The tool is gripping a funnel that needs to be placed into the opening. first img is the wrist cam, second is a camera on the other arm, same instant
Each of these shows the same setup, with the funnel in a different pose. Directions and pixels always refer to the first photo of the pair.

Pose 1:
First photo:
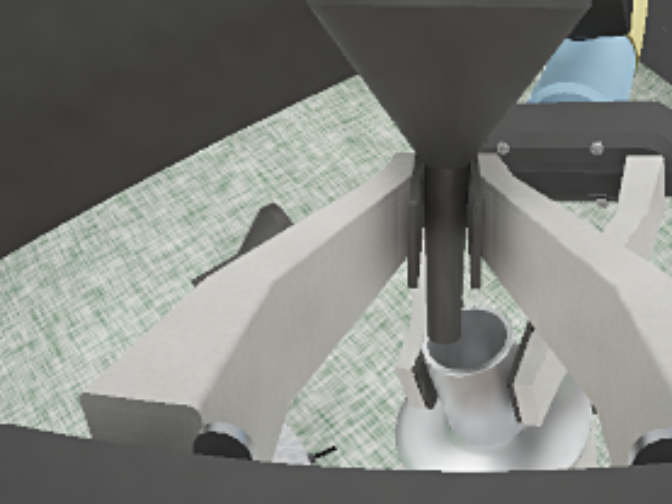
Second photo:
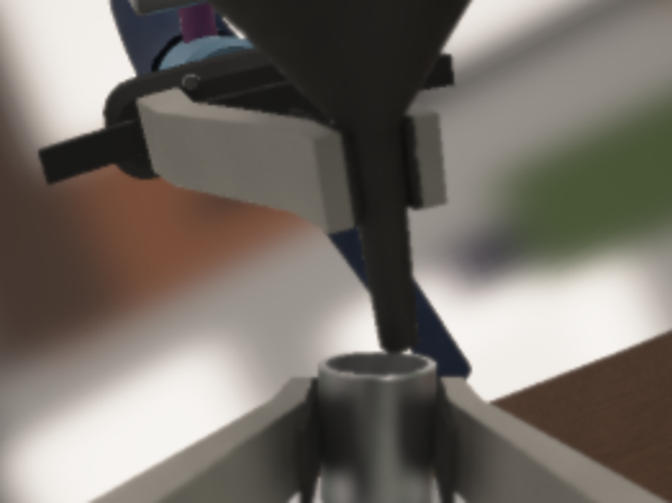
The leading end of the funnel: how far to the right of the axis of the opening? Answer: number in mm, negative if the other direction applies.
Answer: -5.0
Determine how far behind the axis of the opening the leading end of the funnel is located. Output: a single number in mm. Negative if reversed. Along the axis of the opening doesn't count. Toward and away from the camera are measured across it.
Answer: -0.1
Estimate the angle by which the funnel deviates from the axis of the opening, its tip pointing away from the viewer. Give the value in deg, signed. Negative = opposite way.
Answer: -13
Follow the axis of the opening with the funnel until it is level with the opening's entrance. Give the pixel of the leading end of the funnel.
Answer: [447, 344]
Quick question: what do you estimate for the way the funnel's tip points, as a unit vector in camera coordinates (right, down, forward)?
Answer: [-0.01, 0.95, 0.32]

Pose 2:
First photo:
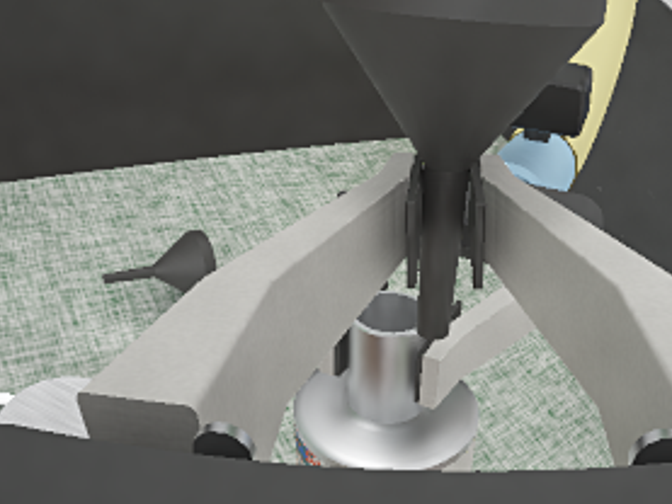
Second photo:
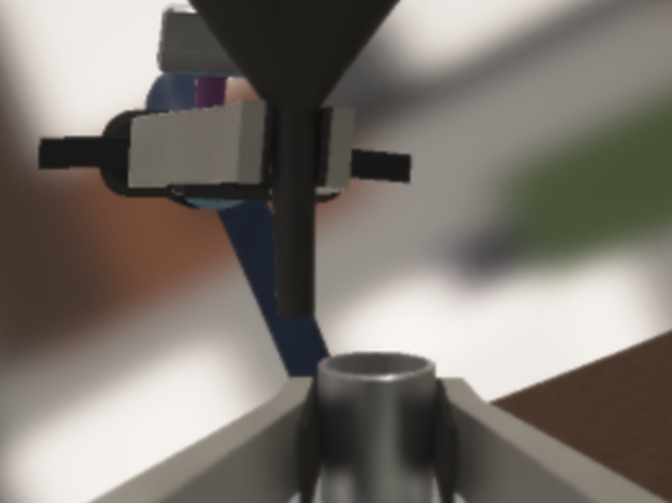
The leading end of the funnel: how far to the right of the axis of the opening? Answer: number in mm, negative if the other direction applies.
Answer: 11.1
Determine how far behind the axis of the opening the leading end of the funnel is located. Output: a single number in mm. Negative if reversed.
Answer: -18.6
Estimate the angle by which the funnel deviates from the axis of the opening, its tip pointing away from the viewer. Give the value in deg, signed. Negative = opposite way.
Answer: 0
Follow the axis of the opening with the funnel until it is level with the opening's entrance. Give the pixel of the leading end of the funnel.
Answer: [430, 355]
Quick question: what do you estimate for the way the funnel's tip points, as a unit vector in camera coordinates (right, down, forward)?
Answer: [-0.08, 0.92, 0.38]

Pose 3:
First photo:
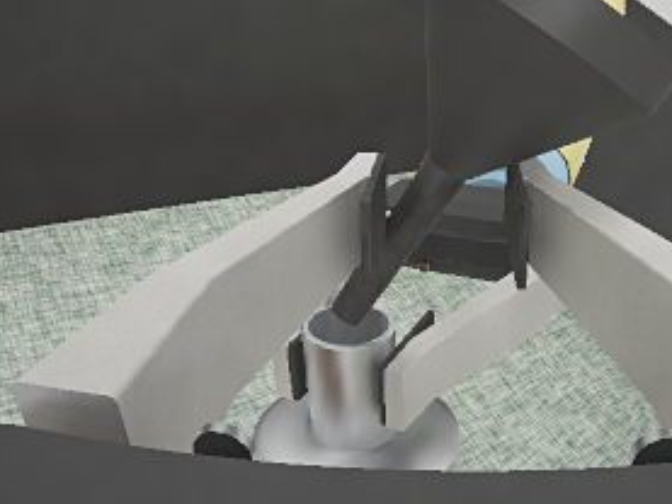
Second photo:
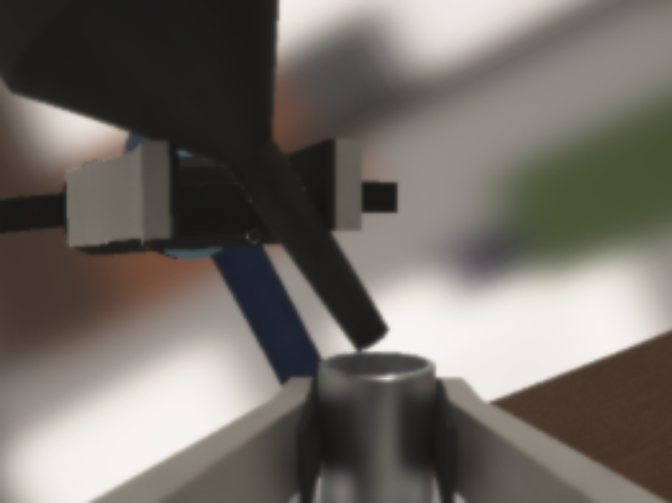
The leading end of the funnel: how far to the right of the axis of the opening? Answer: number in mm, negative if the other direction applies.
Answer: -0.4
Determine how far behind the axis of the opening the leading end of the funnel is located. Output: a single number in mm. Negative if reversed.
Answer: -2.7
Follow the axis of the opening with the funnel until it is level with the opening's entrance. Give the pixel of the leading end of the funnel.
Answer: [346, 329]
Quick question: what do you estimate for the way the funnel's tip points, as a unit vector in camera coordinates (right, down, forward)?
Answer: [-0.56, 0.79, 0.25]

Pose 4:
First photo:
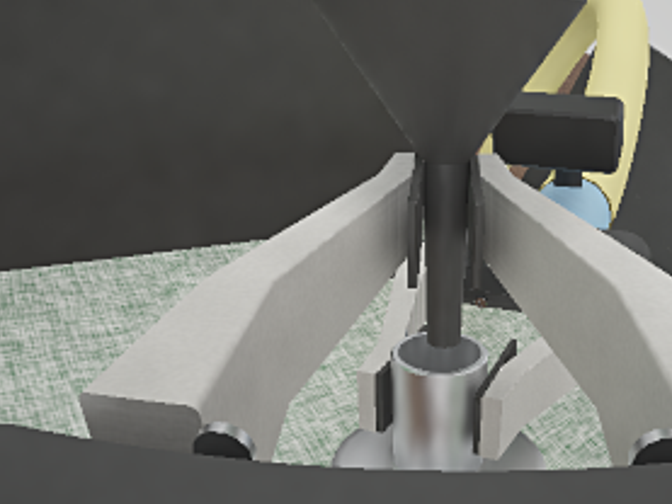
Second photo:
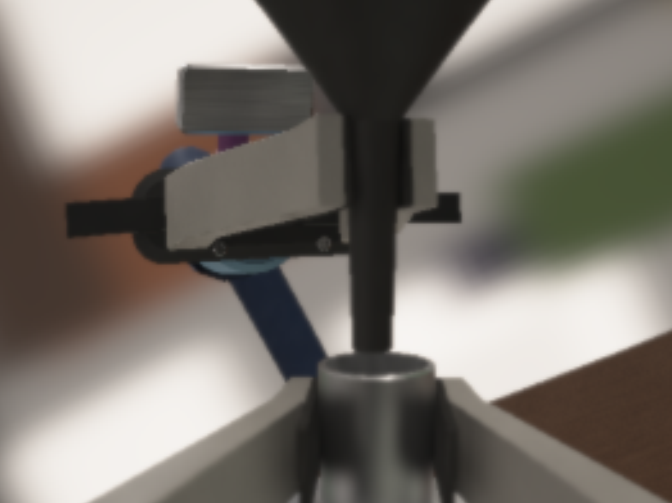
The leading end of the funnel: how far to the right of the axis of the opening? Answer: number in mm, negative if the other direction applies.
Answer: 1.0
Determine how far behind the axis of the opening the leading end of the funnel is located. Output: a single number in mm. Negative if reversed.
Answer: 0.1
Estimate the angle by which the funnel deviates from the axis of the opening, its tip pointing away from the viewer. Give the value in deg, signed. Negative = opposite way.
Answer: 0
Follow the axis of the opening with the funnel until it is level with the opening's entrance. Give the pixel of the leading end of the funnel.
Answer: [443, 351]
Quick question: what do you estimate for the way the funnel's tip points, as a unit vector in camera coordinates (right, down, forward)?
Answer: [-0.01, 0.97, 0.24]
